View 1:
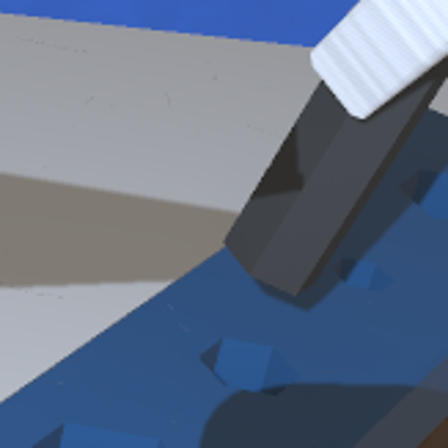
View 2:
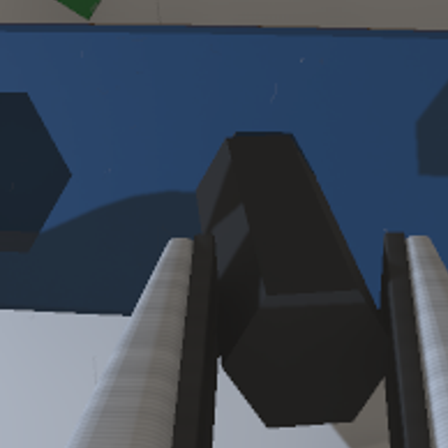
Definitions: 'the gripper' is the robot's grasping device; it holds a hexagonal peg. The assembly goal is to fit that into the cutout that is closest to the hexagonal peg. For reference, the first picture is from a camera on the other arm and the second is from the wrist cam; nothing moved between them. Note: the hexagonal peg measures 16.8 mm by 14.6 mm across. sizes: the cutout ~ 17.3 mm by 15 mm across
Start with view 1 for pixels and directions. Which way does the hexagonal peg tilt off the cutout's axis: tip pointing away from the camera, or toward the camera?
toward

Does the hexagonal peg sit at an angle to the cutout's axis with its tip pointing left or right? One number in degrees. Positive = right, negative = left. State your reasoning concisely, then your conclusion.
Tip at [268, 262]
20 mm back along its center line: [332, 161]
If it were straight, that would be at [299, 151]
The difference has a component of 34.4 px right
At about 6.49 px/mm, that's 34.4 / 6.49 = 5.3 mm
Its back end leans asin(5.3 / 20) = 15° that way, so its tip points left
So: -15

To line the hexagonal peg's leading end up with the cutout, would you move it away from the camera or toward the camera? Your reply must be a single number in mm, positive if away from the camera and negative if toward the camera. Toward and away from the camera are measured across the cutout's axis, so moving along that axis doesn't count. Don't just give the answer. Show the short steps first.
Tip at [268, 262], cutout at [249, 366]
Gap along the axis ≈ 19.1 mm
Pushed straight in, it lands at [241, 362]
Its miss has a component of 1.5 px away from the camera
Scale that way ≈ 3.12 px/mm
Offset = 1.5 / 3.12 = 0.5 mm
So: -0.5

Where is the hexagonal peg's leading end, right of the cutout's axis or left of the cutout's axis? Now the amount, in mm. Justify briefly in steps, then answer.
Tip at [268, 262], cutout at [249, 366]
Gap along the axis ≈ 19.1 mm
Pushed straight in, it lands at [241, 362]
Its miss has a component of 8.6 px left
Scale that way ≈ 6.07 px/mm
Offset = 8.6 / 6.07 = 1.4 mm
So: left, 1.4 mm
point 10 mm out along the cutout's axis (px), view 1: [263, 314]
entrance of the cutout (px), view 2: [262, 180]
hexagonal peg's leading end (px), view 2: [257, 187]
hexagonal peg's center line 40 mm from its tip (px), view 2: [302, 331]
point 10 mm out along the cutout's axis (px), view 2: [260, 189]
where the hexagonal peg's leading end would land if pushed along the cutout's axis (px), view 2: [262, 170]

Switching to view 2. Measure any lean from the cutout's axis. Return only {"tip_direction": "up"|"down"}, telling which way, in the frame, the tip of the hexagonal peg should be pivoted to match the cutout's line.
{"tip_direction": "down"}

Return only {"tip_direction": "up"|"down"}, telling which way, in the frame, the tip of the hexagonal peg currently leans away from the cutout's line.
{"tip_direction": "up"}
